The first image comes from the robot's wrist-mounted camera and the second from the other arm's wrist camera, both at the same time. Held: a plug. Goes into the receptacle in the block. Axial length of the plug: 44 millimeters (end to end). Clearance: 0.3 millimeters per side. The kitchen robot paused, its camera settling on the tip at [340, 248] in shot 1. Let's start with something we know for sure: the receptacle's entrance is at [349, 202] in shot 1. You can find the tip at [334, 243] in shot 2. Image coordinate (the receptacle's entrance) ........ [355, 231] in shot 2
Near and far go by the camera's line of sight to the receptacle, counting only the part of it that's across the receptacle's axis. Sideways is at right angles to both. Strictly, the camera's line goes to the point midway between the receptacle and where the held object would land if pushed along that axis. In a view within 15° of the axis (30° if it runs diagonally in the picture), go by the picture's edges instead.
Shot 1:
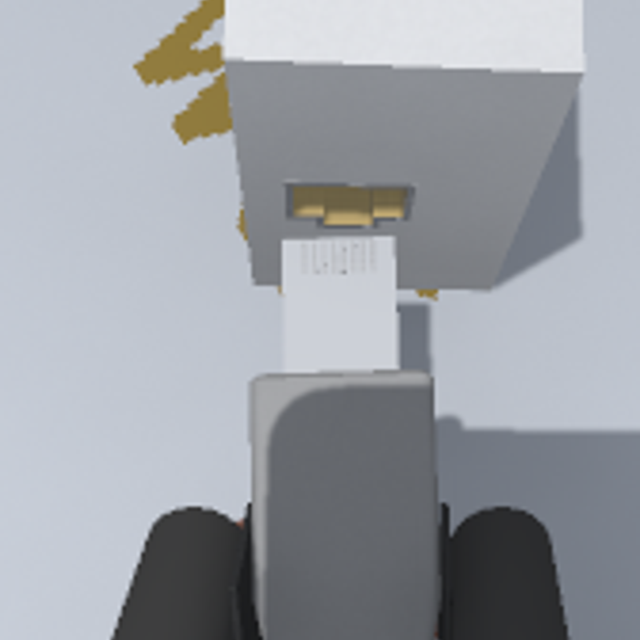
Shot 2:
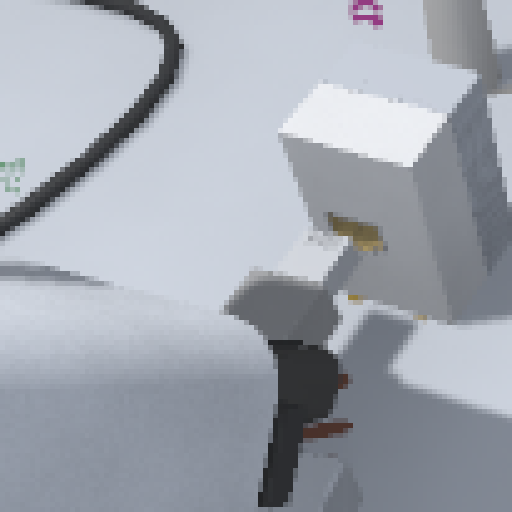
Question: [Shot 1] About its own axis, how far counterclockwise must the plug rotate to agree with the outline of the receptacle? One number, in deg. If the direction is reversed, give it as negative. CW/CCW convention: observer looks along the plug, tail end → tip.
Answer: -5.1
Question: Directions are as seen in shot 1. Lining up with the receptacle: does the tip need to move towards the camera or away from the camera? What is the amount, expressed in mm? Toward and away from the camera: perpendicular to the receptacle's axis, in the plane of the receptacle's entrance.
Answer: away, 2.1 mm
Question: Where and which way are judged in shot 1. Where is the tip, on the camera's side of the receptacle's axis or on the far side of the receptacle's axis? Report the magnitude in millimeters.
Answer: camera's side, 2.1 mm
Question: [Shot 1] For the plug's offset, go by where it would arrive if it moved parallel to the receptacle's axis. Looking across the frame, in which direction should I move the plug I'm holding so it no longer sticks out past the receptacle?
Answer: To the right.
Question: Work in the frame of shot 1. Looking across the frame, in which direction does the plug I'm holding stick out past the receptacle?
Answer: To the left.
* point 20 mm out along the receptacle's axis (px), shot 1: [350, 382]
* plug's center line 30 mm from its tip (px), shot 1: [348, 529]
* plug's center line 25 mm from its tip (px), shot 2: [272, 328]
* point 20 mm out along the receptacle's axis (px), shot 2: [306, 296]
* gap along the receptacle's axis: 6.1 mm
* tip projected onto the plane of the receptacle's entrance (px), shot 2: [349, 224]
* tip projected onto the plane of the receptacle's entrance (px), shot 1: [339, 193]
